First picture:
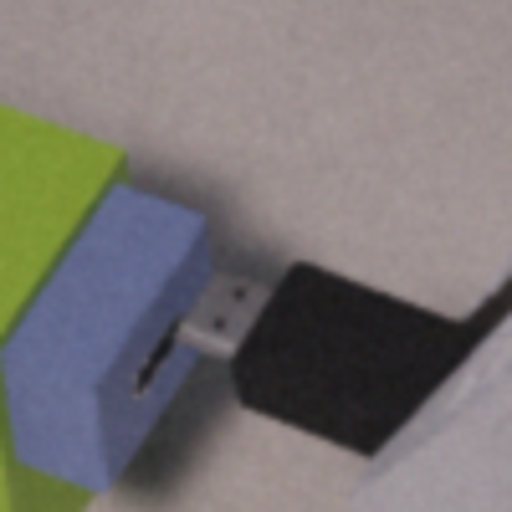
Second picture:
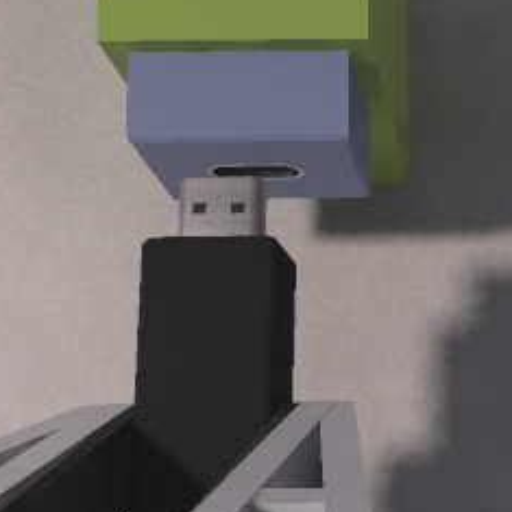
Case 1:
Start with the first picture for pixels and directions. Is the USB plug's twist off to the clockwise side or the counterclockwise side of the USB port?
counterclockwise

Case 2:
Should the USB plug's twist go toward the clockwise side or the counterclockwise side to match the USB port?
clockwise

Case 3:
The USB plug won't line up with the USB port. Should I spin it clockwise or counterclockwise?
Spin it 4° clockwise.

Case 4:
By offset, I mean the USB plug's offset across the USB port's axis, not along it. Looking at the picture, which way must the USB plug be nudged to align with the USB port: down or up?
Down

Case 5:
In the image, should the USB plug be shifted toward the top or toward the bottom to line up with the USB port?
Toward the bottom

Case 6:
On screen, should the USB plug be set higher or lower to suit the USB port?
lower

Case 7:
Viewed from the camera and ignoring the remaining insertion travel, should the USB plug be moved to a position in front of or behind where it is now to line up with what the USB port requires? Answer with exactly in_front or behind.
behind

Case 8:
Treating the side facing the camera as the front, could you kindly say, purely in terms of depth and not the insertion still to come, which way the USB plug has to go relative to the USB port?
Toward the back
